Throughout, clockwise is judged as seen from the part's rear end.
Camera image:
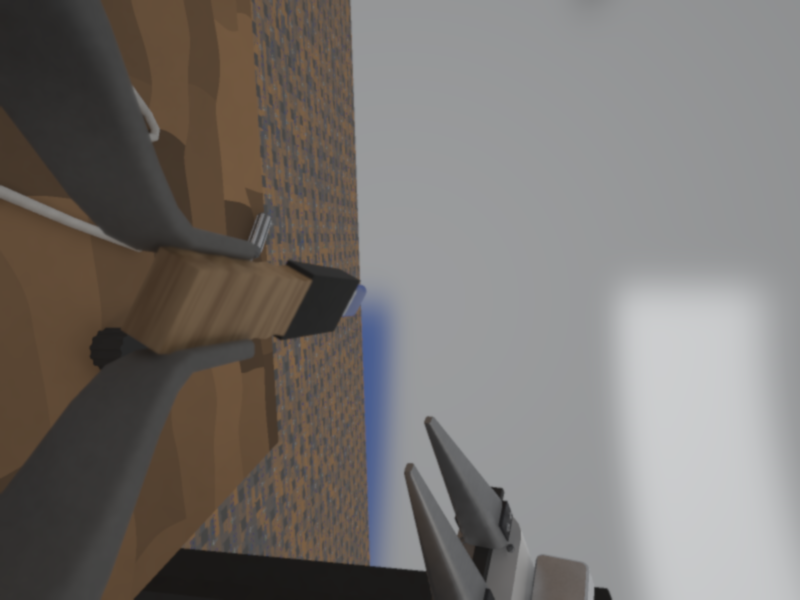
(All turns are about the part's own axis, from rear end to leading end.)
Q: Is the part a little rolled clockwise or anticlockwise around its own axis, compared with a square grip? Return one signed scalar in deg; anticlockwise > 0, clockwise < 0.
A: -28.7
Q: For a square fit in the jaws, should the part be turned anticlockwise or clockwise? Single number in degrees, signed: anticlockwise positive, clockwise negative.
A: 28.7
